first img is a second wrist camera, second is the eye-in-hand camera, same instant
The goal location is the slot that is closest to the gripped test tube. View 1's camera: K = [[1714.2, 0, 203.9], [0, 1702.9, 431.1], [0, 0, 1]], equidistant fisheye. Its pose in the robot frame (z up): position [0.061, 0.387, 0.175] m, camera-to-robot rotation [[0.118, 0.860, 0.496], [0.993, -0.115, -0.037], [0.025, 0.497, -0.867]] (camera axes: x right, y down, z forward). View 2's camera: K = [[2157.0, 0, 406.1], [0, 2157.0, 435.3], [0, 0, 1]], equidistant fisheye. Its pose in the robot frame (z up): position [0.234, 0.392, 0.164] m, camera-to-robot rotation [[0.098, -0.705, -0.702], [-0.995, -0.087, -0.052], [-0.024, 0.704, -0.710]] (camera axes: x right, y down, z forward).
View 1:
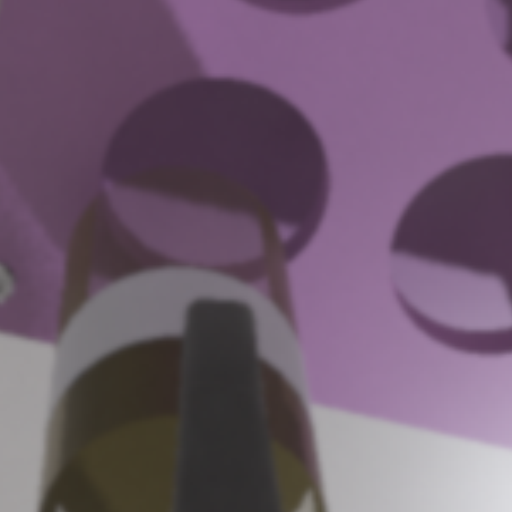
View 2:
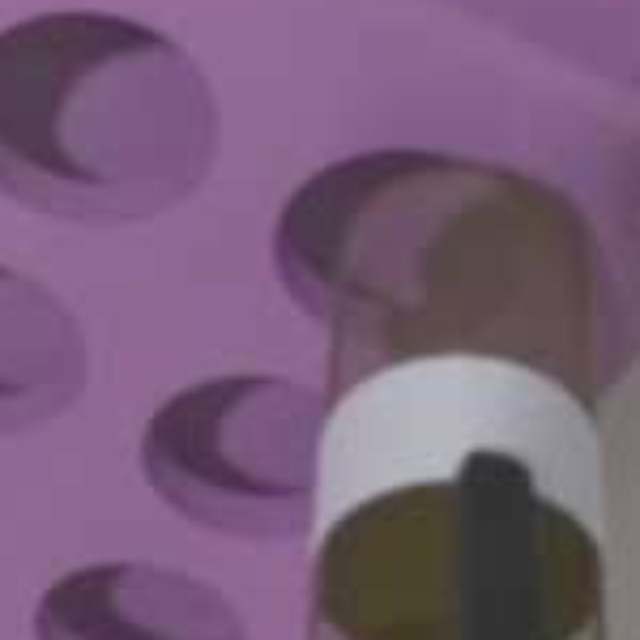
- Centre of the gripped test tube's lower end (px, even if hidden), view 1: (175, 263)
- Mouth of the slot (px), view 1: (215, 185)
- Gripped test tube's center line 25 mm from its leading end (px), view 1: (178, 394)
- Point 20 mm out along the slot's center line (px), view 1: (223, 274)
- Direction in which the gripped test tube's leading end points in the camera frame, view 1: [-0.03, -0.50, 0.87]
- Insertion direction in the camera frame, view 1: [-0.03, -0.50, 0.87]
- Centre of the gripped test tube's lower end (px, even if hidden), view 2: (461, 252)
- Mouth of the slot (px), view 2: (401, 251)
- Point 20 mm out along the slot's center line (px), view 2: (394, 420)
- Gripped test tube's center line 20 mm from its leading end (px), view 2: (459, 429)
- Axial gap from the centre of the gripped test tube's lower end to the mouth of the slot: 5.5 mm
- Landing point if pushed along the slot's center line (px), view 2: (461, 209)
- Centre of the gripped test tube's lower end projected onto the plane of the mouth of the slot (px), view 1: (175, 240)
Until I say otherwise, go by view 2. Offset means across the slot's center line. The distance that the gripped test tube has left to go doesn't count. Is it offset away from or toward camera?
Toward
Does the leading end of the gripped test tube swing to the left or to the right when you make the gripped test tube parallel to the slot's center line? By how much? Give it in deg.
0 degrees
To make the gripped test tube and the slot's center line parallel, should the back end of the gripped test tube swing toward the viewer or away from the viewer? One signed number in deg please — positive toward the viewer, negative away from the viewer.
0
